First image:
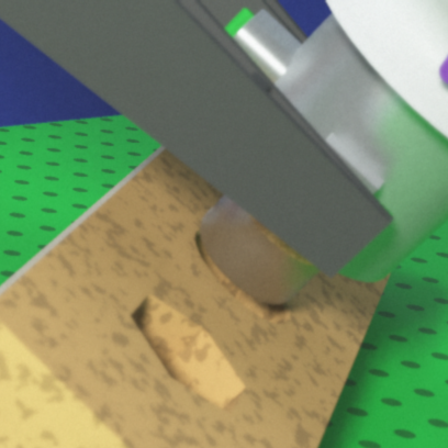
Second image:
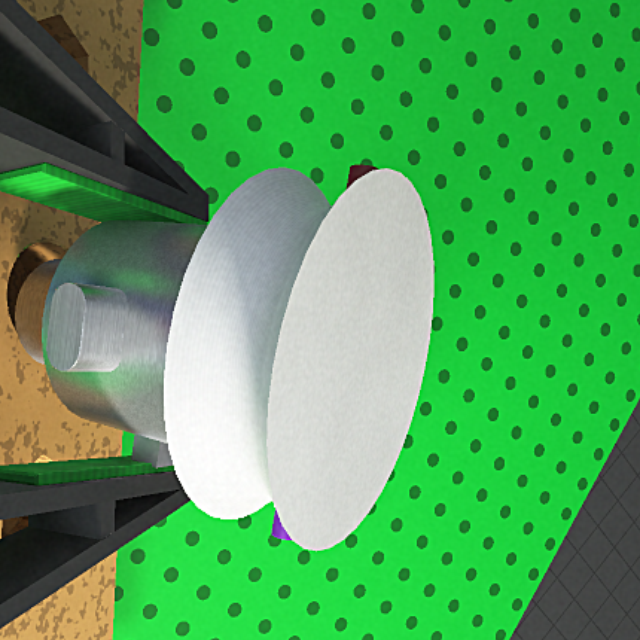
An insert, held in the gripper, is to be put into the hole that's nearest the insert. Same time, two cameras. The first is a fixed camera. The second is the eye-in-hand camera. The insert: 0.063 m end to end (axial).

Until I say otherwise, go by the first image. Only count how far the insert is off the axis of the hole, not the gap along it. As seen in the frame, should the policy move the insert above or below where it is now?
Below
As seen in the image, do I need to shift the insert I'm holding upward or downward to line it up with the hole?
downward
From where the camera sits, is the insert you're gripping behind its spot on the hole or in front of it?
In front
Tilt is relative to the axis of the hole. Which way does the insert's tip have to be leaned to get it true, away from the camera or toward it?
Toward
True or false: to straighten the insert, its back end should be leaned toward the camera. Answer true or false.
false
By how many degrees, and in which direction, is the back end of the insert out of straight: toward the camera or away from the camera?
6°, toward the camera
